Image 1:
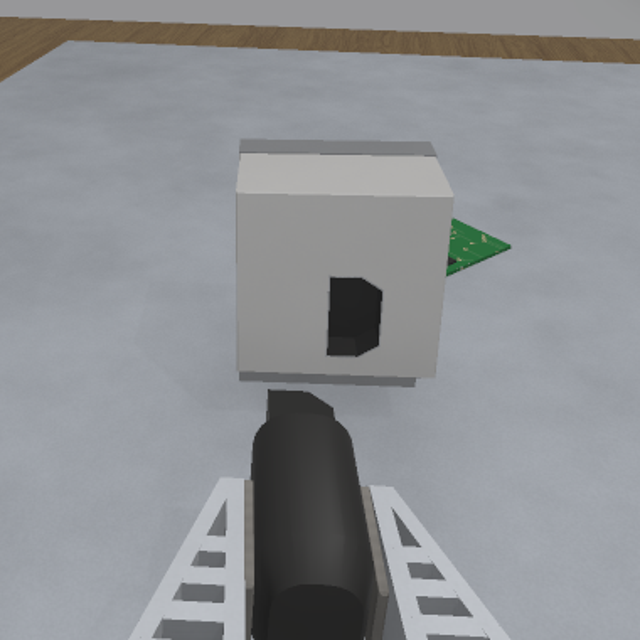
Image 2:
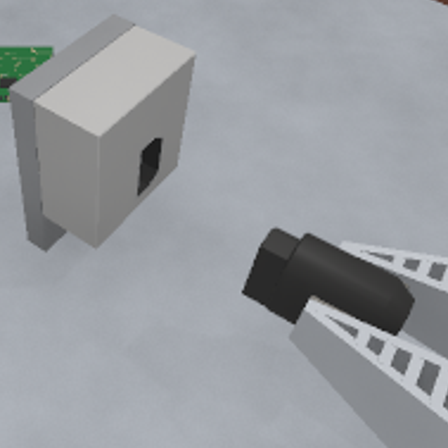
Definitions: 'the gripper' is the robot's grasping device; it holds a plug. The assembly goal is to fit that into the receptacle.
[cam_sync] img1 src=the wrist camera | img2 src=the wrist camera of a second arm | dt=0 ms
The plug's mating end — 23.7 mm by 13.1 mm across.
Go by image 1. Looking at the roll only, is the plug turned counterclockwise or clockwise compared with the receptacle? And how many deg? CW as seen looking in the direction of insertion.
3° clockwise

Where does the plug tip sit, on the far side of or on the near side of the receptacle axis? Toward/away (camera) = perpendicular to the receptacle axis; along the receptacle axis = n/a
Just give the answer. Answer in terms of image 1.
near side

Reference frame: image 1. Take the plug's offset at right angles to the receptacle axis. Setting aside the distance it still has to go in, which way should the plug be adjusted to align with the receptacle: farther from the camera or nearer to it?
Farther

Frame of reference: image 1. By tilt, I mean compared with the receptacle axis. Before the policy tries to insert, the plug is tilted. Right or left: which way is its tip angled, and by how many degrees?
Left, 2 degrees

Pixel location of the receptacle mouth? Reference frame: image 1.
(354, 318)

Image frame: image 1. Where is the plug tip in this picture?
(296, 438)

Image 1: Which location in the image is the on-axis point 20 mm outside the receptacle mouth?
(362, 365)

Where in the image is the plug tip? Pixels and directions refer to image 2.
(259, 257)

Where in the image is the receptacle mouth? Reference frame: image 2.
(149, 165)

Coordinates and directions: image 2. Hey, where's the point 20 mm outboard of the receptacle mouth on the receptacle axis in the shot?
(196, 190)

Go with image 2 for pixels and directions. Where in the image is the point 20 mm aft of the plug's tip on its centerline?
(321, 290)

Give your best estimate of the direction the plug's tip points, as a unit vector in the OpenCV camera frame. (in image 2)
[-0.81, -0.45, 0.38]

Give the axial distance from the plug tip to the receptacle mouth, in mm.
51.8

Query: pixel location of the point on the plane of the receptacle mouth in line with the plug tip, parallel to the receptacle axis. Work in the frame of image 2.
(123, 180)

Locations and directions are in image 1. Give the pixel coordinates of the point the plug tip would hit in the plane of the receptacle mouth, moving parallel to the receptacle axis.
(292, 298)
